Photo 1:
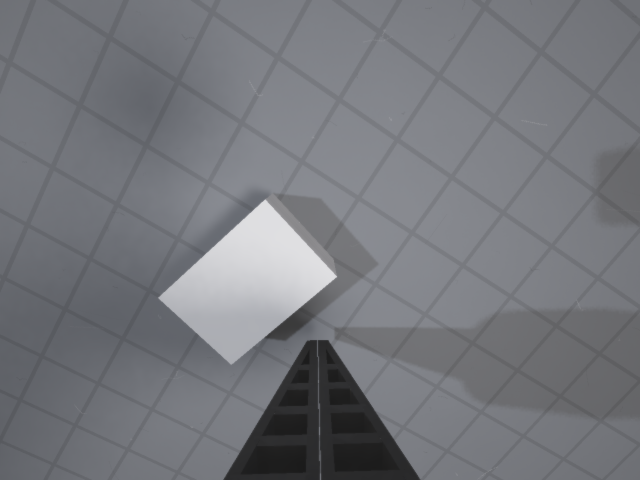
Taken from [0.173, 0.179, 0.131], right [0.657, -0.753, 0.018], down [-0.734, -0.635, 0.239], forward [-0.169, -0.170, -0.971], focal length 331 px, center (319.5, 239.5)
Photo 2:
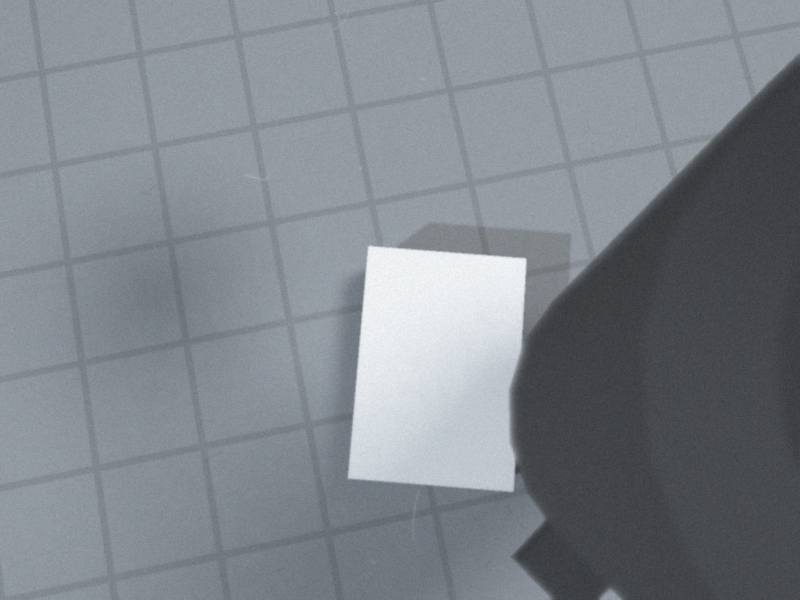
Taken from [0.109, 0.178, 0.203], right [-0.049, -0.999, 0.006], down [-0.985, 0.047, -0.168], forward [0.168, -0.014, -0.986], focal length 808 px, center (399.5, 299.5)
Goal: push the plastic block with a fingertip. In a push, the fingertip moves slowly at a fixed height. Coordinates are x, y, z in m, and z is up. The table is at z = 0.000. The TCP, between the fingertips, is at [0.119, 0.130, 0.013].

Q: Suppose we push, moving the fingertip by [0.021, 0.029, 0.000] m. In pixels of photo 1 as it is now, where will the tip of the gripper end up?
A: [296, 263]

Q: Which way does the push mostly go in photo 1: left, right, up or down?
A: up

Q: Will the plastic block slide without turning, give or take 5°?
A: No
